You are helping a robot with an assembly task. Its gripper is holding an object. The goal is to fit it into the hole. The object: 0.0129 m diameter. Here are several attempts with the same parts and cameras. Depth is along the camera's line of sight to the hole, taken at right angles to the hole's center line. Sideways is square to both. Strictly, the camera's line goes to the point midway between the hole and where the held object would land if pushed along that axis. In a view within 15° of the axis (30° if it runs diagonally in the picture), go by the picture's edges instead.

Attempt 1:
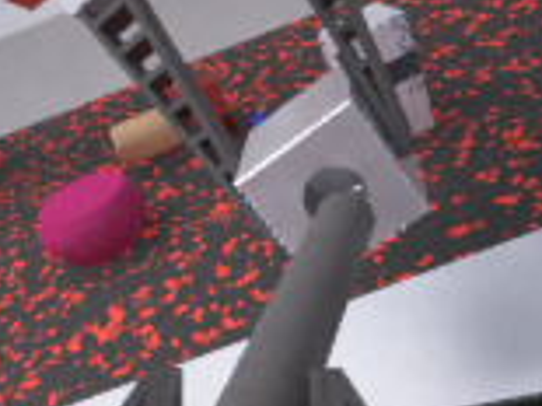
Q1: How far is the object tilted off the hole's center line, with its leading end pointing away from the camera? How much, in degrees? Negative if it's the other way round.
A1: 2
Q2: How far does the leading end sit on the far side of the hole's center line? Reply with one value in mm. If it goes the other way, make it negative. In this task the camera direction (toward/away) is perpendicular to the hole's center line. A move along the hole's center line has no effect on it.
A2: -5
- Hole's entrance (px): (335, 197)
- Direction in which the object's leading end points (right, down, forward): [0.24, -0.48, 0.85]

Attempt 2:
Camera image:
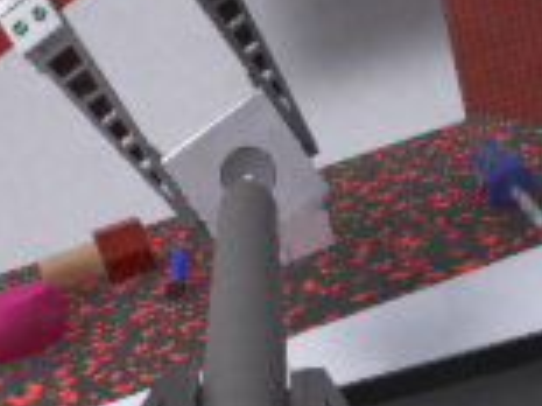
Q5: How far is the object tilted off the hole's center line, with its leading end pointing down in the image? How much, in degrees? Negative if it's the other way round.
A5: -19
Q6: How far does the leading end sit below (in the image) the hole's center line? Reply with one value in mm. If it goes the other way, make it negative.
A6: 0
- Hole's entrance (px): (248, 175)
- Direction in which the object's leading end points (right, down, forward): [-0.01, -0.51, 0.86]

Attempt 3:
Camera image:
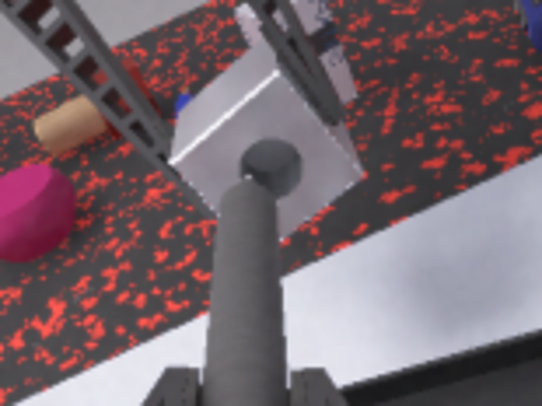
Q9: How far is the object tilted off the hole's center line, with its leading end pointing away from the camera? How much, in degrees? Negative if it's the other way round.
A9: 1
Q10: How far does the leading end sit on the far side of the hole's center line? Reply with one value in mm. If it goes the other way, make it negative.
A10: -3
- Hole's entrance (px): (271, 169)
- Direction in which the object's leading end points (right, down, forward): [-0.01, -0.51, 0.86]

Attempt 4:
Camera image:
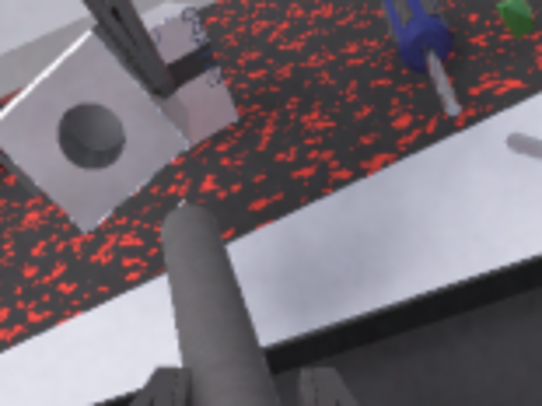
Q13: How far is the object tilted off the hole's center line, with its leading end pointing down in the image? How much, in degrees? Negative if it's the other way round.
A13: -1
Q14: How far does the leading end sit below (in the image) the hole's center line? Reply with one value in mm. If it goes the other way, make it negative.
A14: 14
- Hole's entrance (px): (91, 136)
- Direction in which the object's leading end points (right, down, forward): [-0.16, -0.45, 0.88]

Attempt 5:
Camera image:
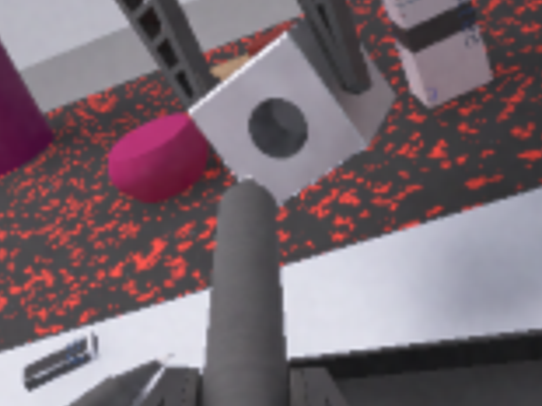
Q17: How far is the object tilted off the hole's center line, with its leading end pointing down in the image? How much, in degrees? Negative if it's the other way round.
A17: 2
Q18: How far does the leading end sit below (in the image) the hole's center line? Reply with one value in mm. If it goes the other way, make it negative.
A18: 3
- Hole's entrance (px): (277, 129)
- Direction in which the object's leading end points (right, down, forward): [-0.01, -0.51, 0.86]

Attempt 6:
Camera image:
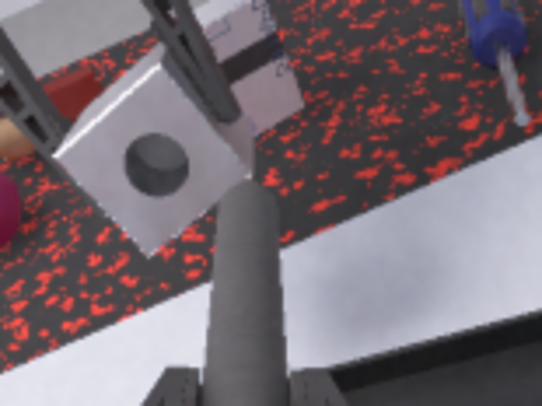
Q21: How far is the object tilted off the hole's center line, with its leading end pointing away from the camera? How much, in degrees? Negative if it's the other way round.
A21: -1
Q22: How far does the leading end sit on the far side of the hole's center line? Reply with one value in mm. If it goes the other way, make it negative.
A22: -5
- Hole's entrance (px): (156, 165)
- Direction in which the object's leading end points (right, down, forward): [-0.01, -0.51, 0.86]

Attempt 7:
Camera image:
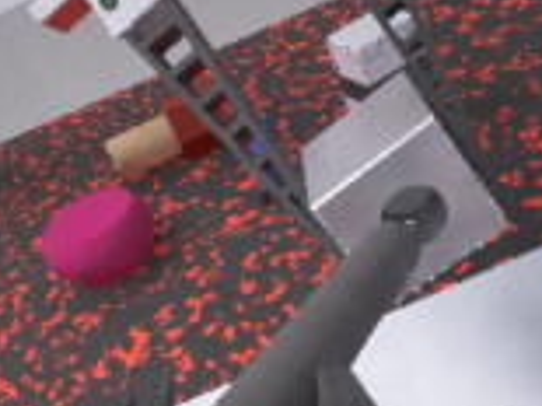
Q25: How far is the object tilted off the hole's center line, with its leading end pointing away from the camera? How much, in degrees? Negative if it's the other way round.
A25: 15
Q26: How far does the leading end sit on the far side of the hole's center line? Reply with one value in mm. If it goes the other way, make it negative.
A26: -2
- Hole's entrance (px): (414, 216)
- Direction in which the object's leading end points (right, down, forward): [0.35, -0.39, 0.85]

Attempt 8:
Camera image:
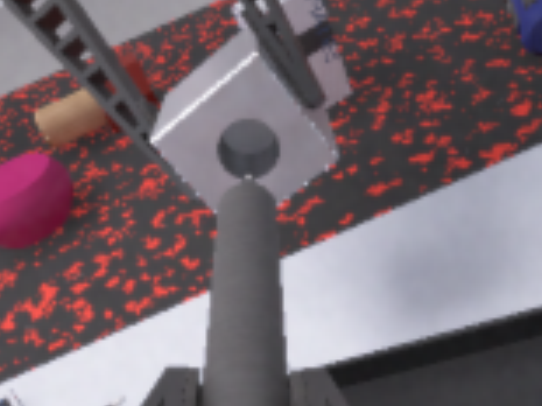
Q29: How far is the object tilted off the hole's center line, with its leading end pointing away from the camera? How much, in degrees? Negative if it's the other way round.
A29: 0
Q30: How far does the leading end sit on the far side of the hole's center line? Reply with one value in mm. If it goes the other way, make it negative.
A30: 0
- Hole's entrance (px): (248, 149)
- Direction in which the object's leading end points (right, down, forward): [-0.01, -0.51, 0.86]
